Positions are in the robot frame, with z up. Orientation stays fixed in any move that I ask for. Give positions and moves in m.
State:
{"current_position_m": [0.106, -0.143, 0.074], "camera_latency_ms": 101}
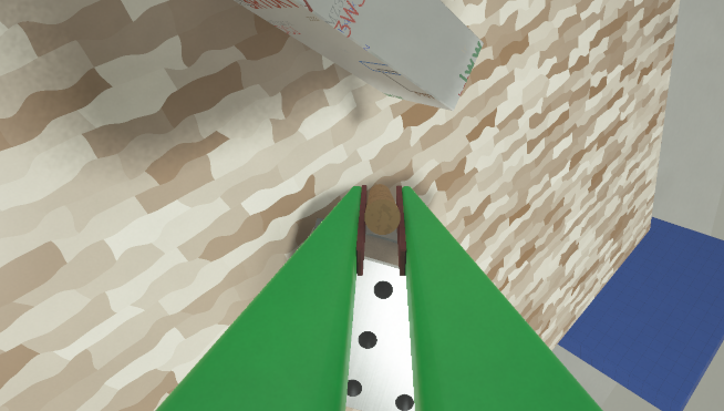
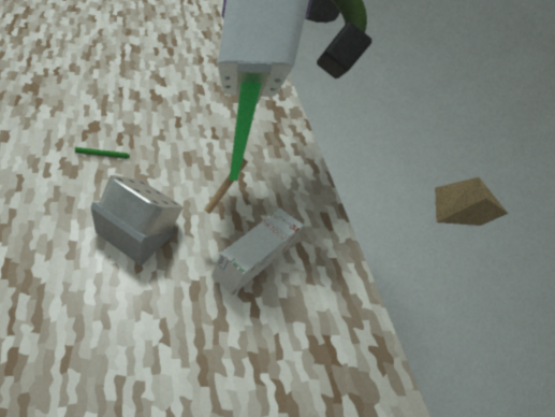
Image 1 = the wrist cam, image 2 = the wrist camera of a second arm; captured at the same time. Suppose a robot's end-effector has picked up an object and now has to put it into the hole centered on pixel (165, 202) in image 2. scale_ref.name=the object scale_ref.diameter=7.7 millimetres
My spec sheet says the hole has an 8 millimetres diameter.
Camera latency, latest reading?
101 ms
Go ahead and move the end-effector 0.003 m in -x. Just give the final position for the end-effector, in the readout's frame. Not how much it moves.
[0.103, -0.143, 0.074]
